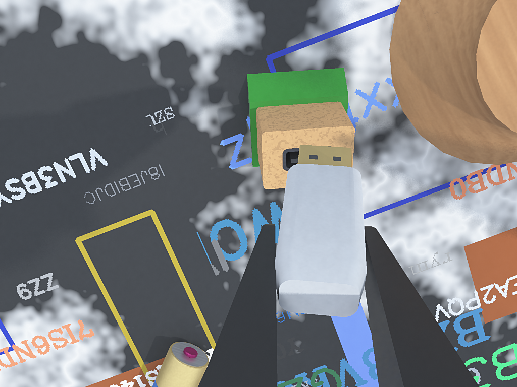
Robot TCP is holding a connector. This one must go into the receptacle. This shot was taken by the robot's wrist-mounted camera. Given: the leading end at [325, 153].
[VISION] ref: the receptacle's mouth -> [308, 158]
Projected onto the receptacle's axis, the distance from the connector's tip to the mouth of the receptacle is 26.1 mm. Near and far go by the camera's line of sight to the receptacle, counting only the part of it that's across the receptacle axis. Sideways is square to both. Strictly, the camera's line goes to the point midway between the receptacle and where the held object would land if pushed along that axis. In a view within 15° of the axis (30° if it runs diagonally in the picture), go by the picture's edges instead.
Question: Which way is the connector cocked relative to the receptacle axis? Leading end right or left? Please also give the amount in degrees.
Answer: right, 11.8 degrees

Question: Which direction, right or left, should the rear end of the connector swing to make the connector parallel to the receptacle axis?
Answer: right

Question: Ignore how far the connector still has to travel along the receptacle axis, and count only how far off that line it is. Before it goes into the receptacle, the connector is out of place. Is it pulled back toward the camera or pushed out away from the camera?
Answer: Pulled back

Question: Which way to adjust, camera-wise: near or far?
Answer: Far.

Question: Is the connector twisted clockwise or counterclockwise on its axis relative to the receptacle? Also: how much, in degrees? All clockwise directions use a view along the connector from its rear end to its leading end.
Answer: clockwise, 2.4 degrees

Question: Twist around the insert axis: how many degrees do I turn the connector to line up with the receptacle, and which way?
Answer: 2.4°, counterclockwise
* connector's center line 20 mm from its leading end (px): [322, 202]
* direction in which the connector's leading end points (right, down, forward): [0.12, -0.56, 0.82]
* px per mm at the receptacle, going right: 3.5
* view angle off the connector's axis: 30.0 degrees
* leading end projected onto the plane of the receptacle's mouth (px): [307, 108]
